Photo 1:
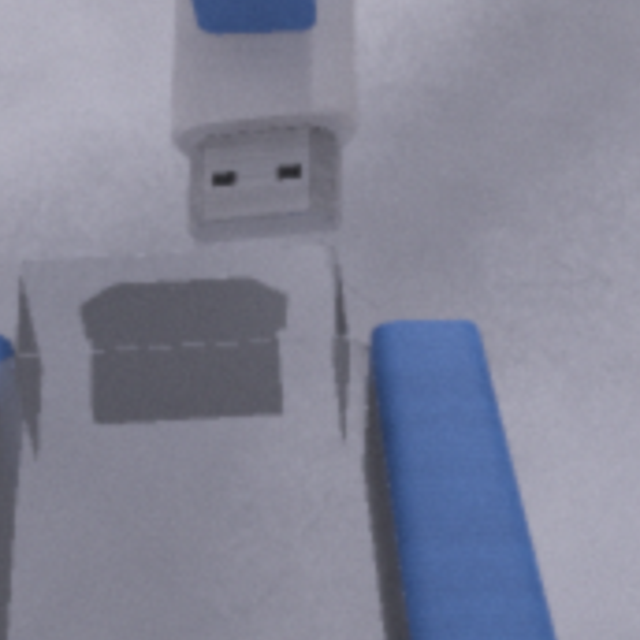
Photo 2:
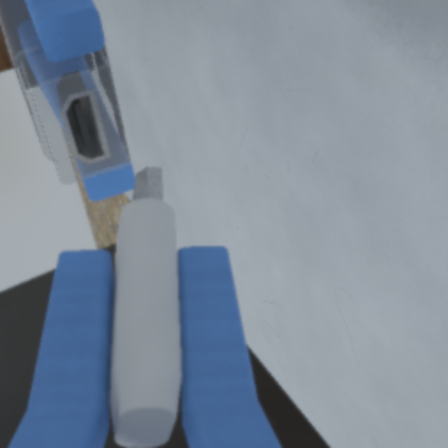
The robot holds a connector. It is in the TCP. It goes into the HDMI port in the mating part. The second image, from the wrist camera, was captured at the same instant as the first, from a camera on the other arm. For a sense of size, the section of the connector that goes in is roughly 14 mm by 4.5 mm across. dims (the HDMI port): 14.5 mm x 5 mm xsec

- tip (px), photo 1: x=262, y=228
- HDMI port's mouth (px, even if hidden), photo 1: x=184, y=308
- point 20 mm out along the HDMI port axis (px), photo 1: x=179, y=133
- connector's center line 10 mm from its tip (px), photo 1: x=263, y=131
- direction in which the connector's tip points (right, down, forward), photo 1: [0.00, 0.93, -0.37]
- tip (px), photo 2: x=145, y=192
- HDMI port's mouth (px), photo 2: x=84, y=129
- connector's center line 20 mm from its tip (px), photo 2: x=145, y=280
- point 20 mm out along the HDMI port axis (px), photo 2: x=111, y=195
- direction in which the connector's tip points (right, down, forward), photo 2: [-0.05, -0.77, 0.64]
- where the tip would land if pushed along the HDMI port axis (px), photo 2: x=124, y=147
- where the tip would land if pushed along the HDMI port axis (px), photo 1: x=272, y=353
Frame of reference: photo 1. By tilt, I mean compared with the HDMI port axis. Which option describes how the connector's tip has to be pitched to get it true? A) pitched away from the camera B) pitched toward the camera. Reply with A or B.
B
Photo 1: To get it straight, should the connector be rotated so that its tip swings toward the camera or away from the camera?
Toward the camera
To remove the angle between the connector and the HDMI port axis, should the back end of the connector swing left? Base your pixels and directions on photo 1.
yes
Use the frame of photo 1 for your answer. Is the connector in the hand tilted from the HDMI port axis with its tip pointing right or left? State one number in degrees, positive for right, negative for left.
-4
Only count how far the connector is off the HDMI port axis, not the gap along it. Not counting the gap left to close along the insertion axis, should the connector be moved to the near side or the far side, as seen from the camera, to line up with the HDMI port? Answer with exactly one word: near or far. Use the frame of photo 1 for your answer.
near
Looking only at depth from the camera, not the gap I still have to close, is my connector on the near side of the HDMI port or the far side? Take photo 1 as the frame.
It's on the far side.
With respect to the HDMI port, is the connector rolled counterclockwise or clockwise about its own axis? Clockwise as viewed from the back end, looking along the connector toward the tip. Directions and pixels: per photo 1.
clockwise
